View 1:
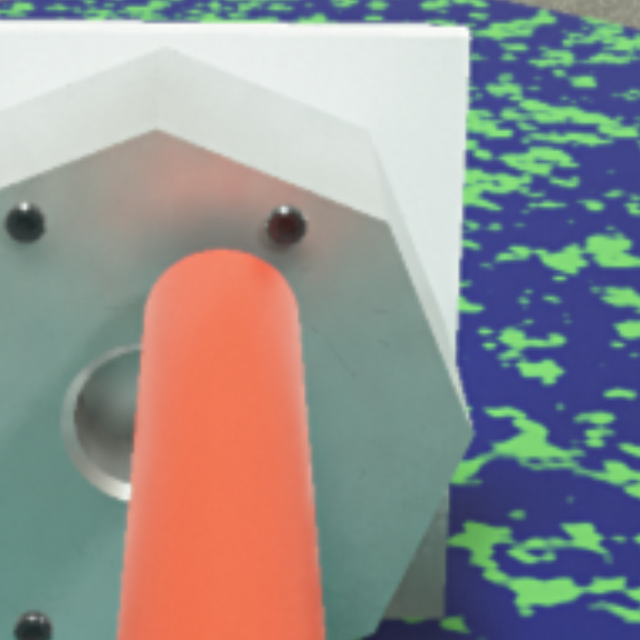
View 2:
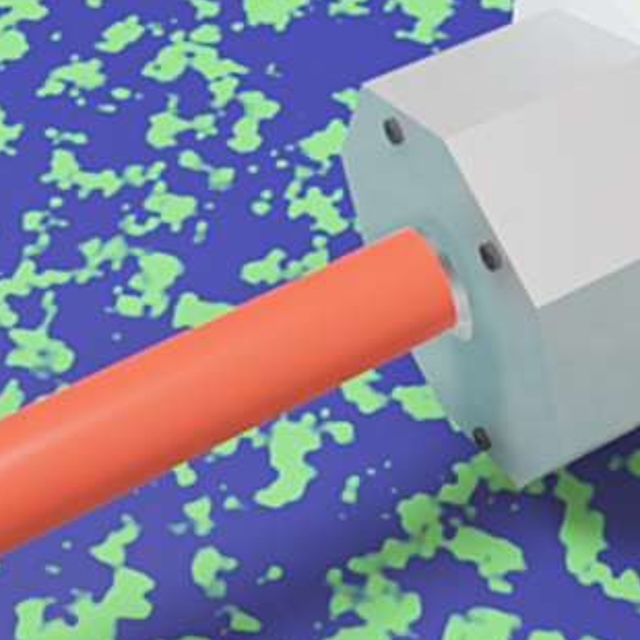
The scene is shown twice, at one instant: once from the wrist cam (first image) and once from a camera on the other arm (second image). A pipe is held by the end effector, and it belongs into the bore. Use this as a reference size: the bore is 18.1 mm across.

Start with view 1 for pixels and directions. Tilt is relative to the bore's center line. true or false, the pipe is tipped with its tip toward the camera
true
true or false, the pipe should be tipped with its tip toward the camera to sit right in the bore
false
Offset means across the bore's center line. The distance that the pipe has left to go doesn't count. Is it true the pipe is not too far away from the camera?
Yes
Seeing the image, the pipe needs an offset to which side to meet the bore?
The left
